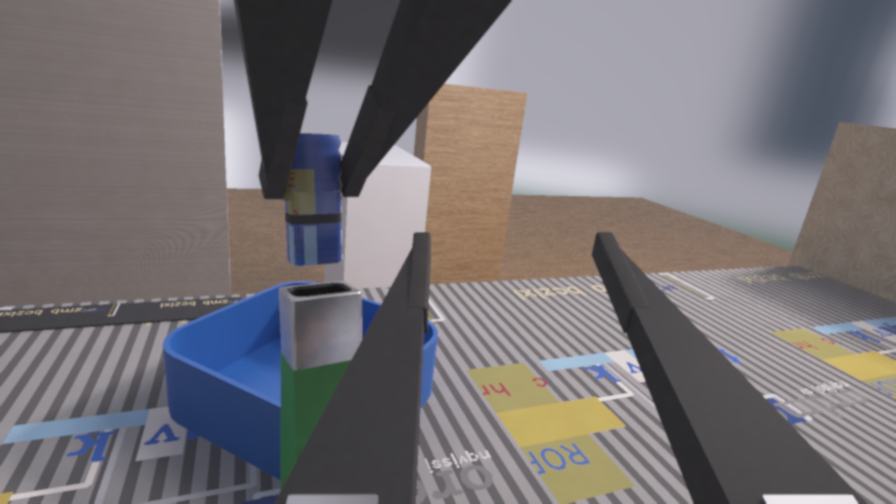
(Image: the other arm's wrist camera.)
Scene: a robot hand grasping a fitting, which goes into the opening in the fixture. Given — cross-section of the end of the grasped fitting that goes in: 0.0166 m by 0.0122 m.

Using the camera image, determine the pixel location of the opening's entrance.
[319, 289]
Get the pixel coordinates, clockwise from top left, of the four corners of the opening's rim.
[287, 288], [339, 282], [352, 290], [297, 297]
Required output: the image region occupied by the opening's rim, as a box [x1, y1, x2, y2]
[287, 282, 352, 297]
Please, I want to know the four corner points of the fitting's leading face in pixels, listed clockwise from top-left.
[286, 260], [332, 256], [343, 262], [295, 267]
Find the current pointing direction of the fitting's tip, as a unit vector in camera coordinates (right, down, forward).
[-0.02, 0.99, 0.17]
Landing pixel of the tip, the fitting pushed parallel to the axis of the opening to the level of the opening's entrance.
[315, 287]
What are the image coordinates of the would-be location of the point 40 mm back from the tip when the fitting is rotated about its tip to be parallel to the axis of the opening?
[310, 140]
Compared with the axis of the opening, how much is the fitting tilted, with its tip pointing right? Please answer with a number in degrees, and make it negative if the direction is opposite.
0
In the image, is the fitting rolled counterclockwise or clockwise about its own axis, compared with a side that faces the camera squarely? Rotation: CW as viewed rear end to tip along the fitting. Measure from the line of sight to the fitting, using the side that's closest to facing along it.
Counterclockwise
